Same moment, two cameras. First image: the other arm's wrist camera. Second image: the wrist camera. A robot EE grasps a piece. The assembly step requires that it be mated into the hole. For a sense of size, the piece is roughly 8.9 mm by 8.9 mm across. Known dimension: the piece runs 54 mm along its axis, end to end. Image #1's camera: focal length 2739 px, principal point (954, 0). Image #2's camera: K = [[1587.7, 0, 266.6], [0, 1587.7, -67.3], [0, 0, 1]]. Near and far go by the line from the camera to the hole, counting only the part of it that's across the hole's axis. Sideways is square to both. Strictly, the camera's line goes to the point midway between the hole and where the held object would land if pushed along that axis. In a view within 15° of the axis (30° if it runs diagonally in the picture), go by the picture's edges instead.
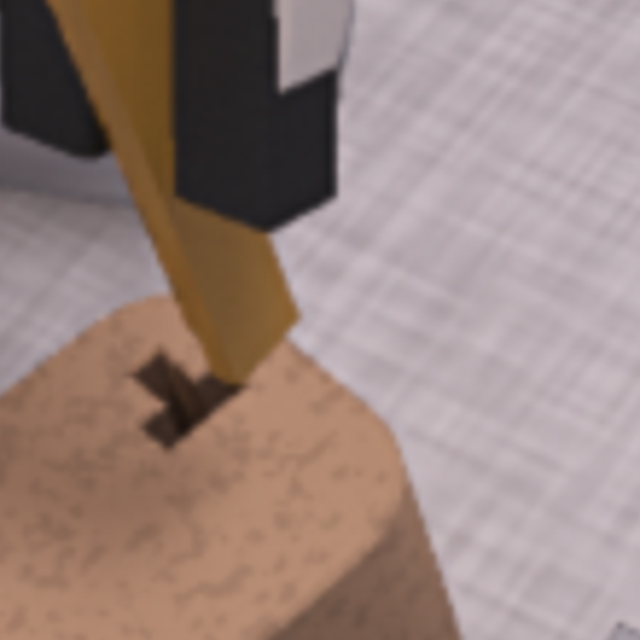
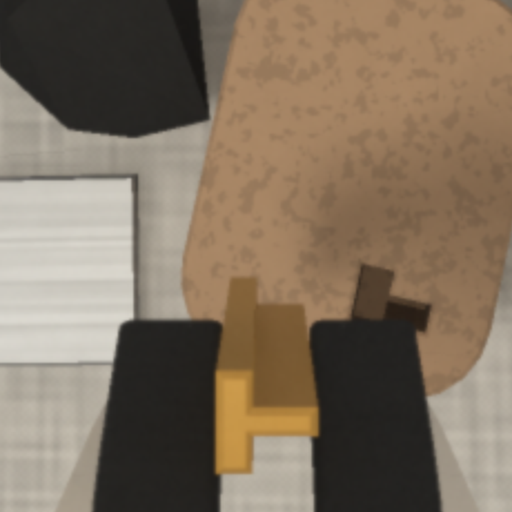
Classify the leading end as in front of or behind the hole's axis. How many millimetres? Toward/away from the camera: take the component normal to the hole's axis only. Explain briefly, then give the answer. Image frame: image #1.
Leading end at (235, 341), hole at (175, 387)
Gap along the axis ≈ 19.6 mm
Pushed straight in, it lands at (281, 459)
Its miss has a component of 107.0 px toward the viewer
Scale that way ≈ 8.14 px/mm
Offset = 107.0 / 8.14 = 13.1 mm
Answer: 13.1 mm in front
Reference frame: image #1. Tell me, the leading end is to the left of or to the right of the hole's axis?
Right
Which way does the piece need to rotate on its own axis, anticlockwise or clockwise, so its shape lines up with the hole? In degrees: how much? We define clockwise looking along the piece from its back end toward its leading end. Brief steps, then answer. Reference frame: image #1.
Across its leading end, its midline runs from (208, 370) to (262, 313)
Matched to the hole, that would run from (202, 367) to (268, 316)
So it's rolled about 12° anticlockwise
Answer: 12° clockwise
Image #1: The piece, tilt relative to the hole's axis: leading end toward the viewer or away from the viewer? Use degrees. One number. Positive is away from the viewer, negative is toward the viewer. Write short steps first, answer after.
If it were straight, the piece would be seen about 39° from end-on
It's seen about 45° from end-on
Its back end leans 45 - 39 = 6° away from the viewer, so its leading end points toward the viewer
Answer: -6
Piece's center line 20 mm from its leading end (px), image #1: (174, 191)
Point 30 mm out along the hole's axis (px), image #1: (95, 200)
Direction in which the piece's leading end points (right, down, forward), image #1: [0.09, 0.74, 0.67]
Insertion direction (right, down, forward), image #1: [0.03, 0.67, 0.74]
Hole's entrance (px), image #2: (391, 310)
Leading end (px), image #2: (267, 313)
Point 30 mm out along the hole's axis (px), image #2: (387, 341)
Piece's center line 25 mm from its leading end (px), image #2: (267, 355)
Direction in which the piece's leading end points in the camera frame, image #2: [0.00, 0.06, 1.00]
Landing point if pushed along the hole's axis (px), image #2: (280, 295)
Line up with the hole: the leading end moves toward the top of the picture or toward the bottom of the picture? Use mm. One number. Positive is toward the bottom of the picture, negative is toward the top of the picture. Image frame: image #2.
+1.7
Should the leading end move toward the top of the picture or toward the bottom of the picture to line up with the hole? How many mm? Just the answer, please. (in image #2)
1.7 mm down
